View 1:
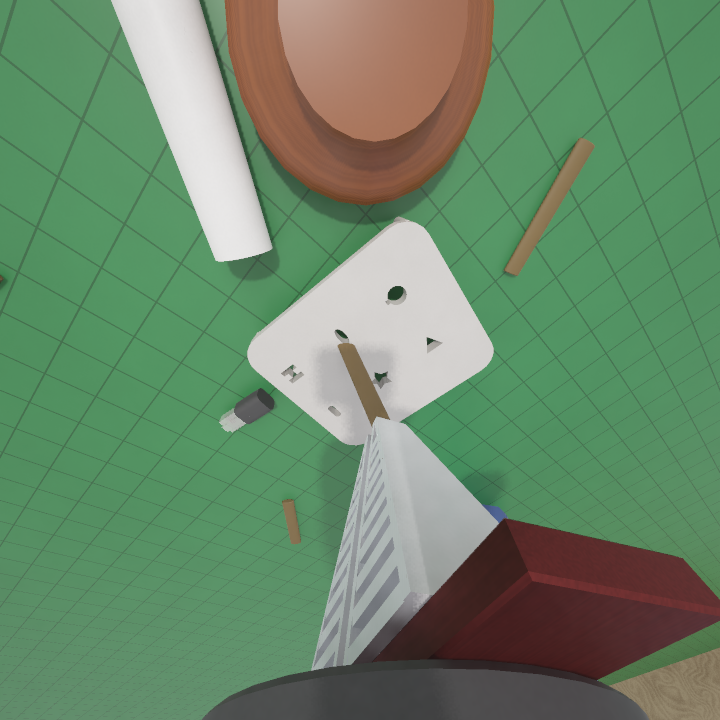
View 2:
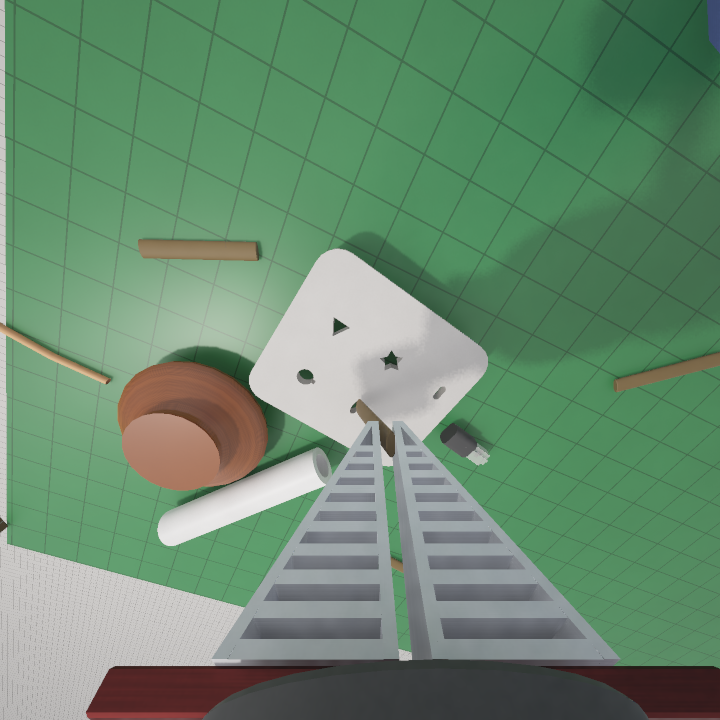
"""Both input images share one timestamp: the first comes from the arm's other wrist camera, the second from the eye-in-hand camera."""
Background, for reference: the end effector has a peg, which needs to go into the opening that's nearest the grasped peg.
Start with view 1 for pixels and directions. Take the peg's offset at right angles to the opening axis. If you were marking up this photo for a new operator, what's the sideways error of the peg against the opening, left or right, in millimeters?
Right, 1 mm
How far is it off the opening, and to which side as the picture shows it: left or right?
1 mm to the right
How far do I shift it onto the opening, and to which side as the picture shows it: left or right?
1 mm to the left
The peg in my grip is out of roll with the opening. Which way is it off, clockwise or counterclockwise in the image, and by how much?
Counterclockwise, by 34°.
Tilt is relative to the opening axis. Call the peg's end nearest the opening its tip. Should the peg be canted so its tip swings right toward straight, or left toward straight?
Right
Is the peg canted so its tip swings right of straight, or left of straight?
Left
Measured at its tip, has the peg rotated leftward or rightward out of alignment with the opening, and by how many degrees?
Leftward, 12°
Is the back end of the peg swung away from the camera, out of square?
Yes
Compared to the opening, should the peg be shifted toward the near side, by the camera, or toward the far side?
Toward the near side, 3 mm.
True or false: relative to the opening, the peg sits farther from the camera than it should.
True
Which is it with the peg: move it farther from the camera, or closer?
Move it closer to the camera, 3 mm.
